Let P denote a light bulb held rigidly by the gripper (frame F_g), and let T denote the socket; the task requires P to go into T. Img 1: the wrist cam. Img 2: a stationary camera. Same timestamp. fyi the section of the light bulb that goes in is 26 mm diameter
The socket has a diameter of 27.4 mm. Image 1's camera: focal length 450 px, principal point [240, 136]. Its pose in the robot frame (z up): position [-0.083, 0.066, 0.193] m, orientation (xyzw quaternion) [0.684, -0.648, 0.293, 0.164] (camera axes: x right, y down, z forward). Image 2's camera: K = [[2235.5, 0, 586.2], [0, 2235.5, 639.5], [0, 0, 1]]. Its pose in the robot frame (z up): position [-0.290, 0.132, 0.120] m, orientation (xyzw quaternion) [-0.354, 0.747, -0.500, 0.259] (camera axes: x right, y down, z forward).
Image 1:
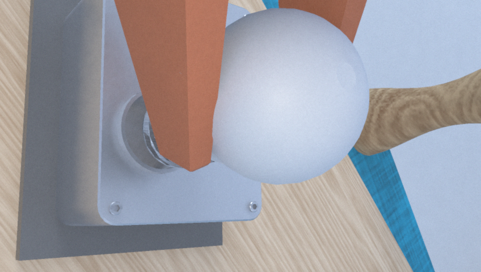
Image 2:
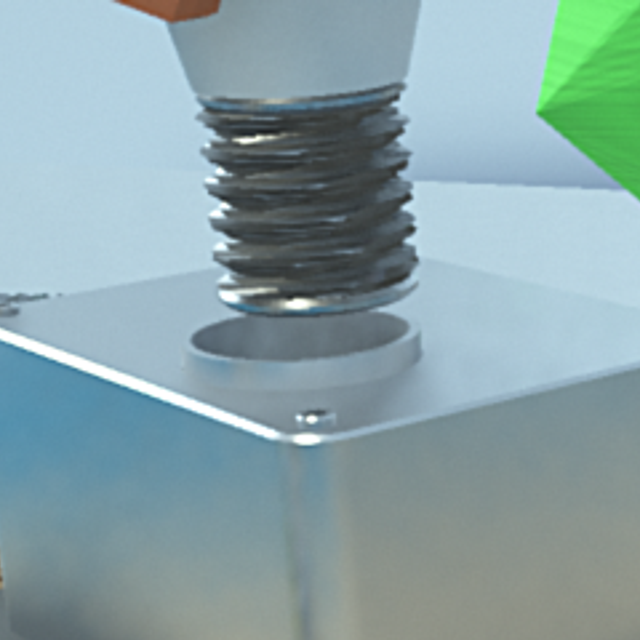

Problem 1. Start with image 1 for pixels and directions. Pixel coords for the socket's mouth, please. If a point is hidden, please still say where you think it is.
[162, 129]
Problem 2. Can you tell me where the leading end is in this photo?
[175, 131]
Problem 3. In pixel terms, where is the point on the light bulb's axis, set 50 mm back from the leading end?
[270, 100]
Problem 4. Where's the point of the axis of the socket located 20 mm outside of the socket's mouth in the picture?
[192, 119]
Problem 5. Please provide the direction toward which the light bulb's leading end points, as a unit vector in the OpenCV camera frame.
[-0.60, 0.15, 0.79]
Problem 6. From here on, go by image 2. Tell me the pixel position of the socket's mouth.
[300, 332]
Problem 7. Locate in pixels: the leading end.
[319, 293]
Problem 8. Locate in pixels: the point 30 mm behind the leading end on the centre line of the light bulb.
[296, 46]
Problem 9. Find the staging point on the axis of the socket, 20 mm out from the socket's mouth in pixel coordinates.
[287, 171]
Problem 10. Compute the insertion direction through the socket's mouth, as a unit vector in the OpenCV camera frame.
[0.03, 0.93, 0.36]
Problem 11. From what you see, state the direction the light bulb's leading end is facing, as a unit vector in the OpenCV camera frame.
[0.05, 0.92, 0.38]
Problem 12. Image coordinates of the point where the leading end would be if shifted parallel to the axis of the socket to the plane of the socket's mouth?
[322, 330]
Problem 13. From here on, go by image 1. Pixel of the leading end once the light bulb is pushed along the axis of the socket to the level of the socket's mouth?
[168, 133]
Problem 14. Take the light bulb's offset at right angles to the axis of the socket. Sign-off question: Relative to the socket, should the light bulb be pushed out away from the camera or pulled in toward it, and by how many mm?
In toward the camera, 2 mm
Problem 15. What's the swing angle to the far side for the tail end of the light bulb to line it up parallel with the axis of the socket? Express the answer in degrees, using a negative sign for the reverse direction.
1
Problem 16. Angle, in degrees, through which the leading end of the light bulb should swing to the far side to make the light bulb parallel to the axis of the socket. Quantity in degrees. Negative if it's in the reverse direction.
-1
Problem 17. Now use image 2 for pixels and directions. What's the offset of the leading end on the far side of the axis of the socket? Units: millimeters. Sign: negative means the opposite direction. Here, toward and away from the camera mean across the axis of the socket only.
0
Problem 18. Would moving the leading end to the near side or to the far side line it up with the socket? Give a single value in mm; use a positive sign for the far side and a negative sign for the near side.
0
